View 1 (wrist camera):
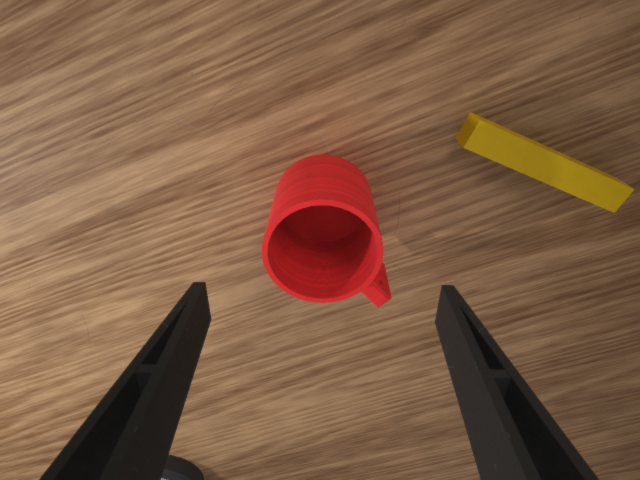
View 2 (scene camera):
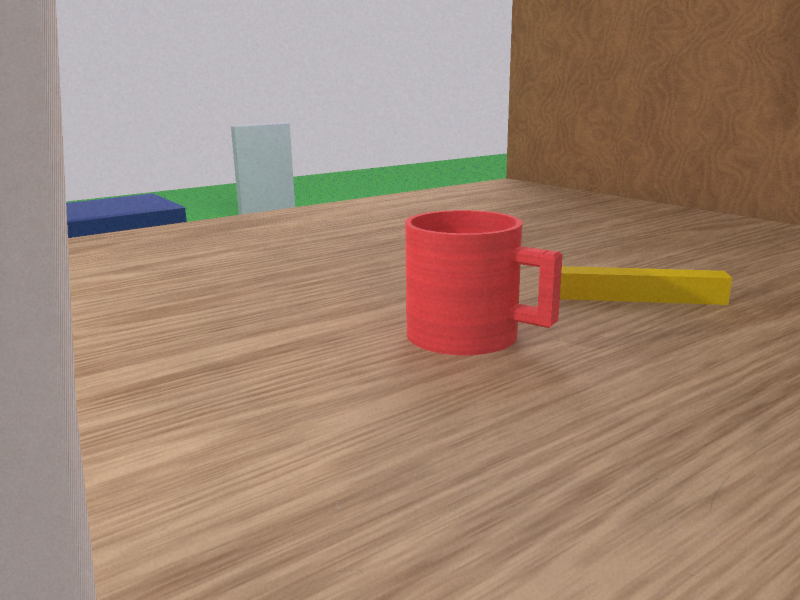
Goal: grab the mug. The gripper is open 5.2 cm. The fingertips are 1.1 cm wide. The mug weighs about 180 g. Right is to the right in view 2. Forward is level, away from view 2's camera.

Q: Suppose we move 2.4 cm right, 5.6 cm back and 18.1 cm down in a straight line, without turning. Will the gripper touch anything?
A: Yes
